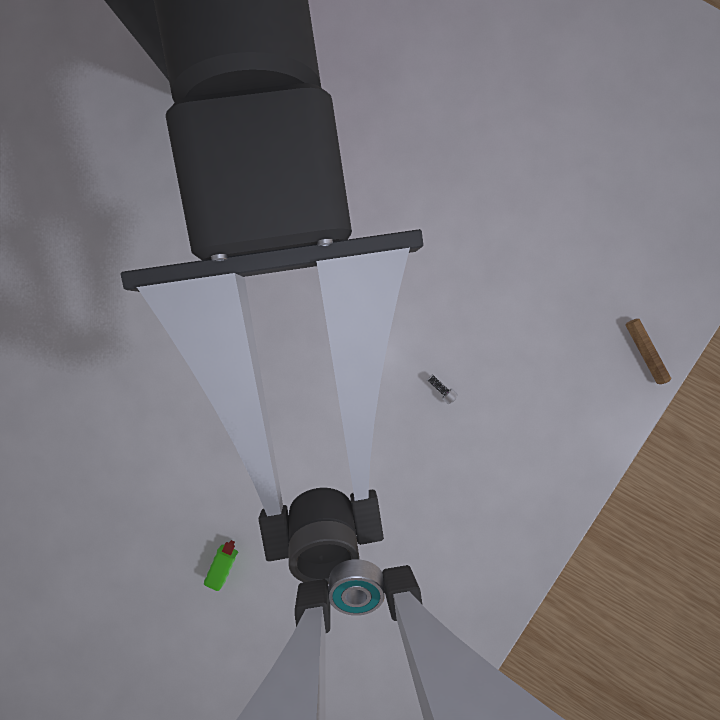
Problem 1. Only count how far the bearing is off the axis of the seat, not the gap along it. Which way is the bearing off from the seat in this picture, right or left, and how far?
Right, 10.0 mm
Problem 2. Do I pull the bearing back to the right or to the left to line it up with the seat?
left
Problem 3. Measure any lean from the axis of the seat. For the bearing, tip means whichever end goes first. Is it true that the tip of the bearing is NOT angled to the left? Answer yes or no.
yes
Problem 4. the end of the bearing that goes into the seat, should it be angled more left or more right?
left
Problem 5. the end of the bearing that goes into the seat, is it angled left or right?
right
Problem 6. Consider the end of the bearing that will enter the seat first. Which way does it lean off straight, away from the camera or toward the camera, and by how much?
Away from the camera, 6°
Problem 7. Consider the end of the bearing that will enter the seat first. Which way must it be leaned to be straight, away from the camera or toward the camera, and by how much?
Toward the camera, 6°
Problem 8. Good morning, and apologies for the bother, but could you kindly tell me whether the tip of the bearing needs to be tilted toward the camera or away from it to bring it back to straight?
Toward
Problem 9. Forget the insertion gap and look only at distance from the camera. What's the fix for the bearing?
Move it toward the camera.
